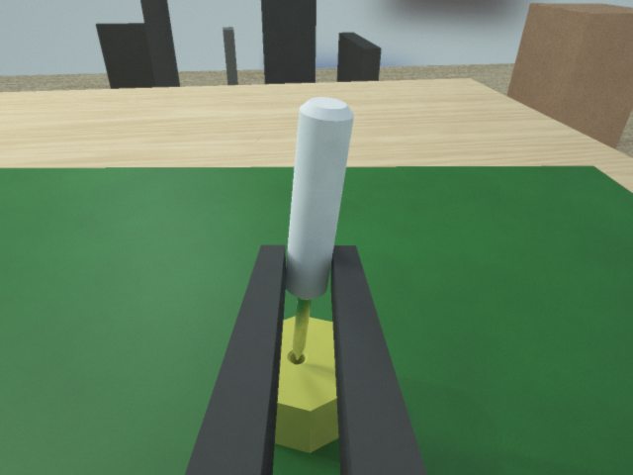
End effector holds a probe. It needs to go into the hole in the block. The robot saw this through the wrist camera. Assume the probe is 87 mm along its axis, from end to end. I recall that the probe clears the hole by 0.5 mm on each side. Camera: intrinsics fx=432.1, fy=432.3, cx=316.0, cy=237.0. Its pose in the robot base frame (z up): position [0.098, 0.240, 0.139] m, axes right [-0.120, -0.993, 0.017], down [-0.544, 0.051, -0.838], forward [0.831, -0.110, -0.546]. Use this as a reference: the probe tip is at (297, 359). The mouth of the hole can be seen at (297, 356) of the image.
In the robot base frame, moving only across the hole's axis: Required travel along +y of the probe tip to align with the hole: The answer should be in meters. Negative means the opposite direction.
-0.0003
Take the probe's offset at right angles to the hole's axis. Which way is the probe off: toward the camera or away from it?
Toward the camera, 2.5 mm.
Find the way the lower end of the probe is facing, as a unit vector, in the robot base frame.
[0.02, 0.09, -1.00]
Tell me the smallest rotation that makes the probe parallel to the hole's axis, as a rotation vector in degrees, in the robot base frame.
[-5, 1, 0]
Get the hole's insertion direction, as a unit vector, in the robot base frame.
[0.00, 0.00, -1.00]
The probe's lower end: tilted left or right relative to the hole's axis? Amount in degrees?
Left, 5.0°
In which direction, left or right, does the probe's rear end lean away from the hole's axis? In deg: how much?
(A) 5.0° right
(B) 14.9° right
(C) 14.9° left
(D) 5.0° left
A
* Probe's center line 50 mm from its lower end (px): (311, 236)
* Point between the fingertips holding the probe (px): (308, 262)
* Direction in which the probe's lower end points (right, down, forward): [-0.11, 0.83, 0.55]
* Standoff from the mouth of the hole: 0.0015 m
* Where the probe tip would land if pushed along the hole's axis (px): (297, 362)
